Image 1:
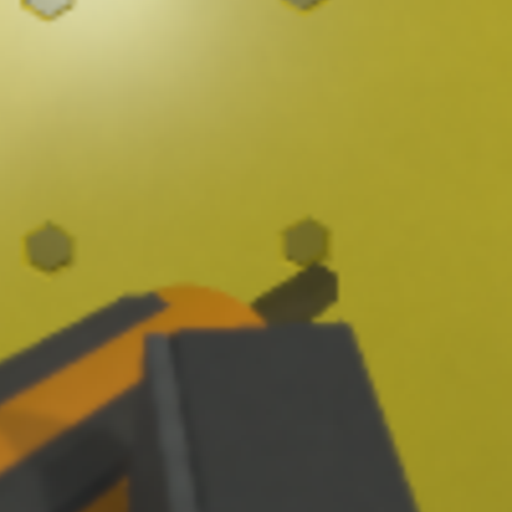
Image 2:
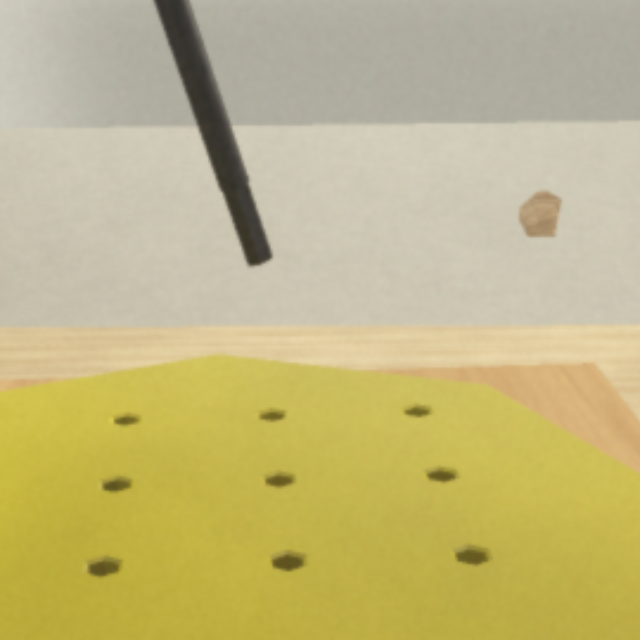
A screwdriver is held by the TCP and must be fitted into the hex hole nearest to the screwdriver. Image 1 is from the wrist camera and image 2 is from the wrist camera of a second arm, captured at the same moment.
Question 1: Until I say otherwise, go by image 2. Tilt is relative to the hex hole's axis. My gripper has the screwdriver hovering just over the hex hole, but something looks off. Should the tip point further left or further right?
Further left.
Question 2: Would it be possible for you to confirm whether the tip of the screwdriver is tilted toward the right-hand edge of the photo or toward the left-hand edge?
It is tilted toward the right-hand edge.
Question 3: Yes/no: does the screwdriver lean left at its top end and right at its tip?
yes
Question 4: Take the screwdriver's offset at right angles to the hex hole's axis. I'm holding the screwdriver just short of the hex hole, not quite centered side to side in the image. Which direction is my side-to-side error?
Leftward.
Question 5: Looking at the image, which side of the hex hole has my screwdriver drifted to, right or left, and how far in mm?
Left, 2.1 mm
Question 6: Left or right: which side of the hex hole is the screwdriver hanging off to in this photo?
left
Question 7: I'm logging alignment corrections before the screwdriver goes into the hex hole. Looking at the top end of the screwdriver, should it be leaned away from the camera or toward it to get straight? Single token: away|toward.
away
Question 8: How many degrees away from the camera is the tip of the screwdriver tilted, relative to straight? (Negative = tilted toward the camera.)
2°
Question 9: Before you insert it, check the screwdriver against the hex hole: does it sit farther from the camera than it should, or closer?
Farther
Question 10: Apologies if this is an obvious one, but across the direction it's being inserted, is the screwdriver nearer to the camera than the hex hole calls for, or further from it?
further
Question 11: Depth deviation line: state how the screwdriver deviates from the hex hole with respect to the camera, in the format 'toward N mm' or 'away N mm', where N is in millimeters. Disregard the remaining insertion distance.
away 0.9 mm
